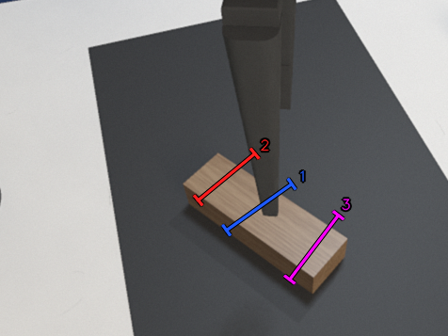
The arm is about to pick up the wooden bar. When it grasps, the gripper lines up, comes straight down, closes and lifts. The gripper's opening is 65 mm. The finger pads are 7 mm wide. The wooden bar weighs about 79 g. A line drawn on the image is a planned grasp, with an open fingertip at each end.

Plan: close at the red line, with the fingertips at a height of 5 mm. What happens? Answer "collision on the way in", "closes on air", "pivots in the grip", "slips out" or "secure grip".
collision on the way in
